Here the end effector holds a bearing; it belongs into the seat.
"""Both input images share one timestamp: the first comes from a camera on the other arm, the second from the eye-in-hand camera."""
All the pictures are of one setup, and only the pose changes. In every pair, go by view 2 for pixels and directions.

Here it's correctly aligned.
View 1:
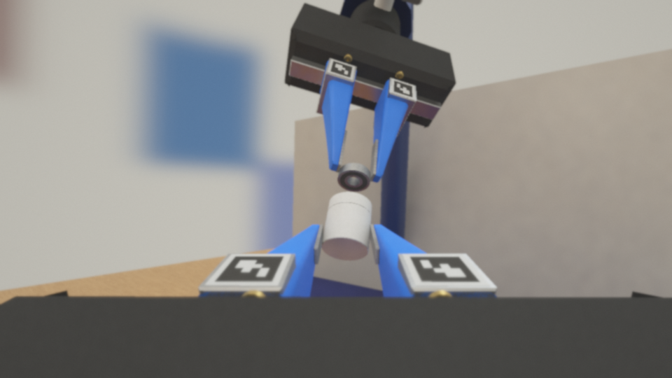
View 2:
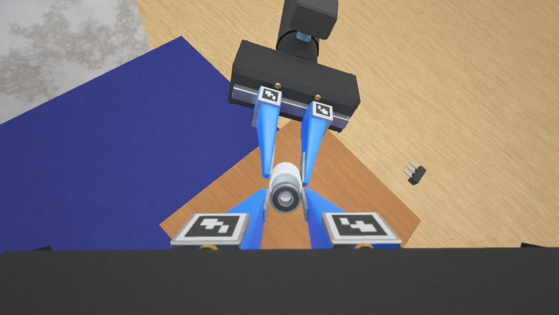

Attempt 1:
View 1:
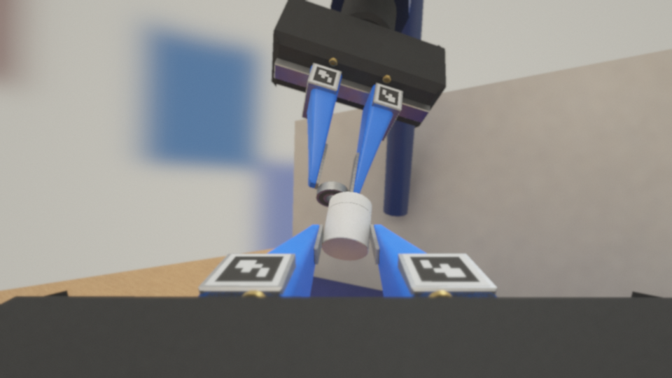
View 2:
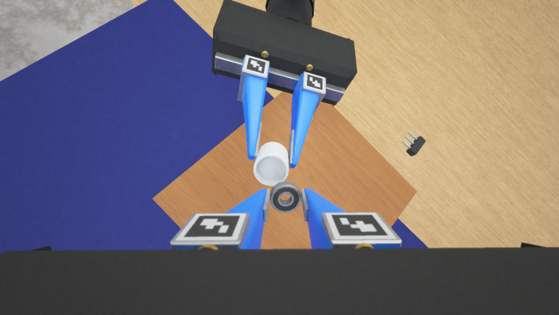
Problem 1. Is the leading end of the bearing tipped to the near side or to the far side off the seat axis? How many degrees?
far side, 2°
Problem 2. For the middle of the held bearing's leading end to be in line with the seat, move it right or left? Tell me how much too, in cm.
left, 0.86 cm
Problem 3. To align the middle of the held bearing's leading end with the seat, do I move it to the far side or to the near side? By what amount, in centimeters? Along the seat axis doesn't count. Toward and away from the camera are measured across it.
near side, 1.03 cm
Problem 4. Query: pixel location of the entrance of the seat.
x=271, y=170

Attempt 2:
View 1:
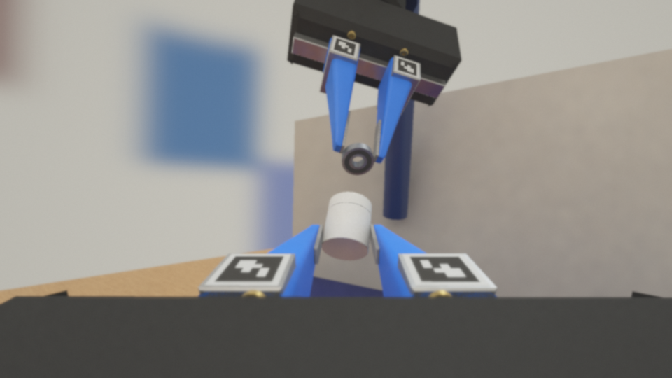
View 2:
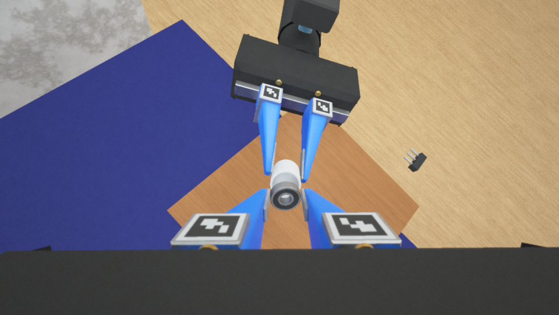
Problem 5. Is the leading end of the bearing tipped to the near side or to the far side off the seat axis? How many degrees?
near side, 14°
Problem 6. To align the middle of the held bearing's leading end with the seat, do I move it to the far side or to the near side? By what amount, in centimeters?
far side, 0.51 cm
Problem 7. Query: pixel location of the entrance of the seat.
x=285, y=185

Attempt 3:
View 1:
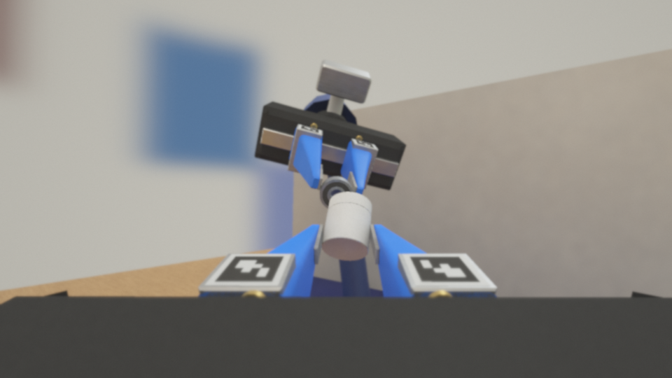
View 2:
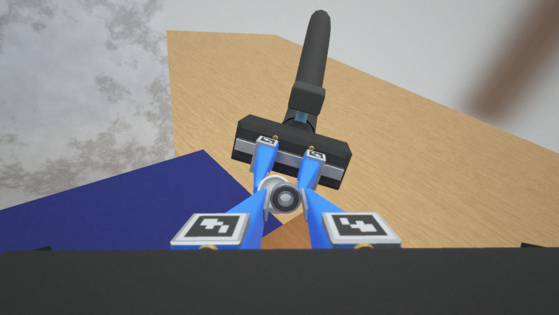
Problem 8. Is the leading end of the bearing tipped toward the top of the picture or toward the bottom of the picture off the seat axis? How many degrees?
up, 32°
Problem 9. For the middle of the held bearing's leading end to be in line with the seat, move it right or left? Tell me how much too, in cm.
left, 0.68 cm
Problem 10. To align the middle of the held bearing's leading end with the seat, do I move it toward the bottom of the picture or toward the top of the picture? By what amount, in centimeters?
up, 0.40 cm
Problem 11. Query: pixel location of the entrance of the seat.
x=274, y=191
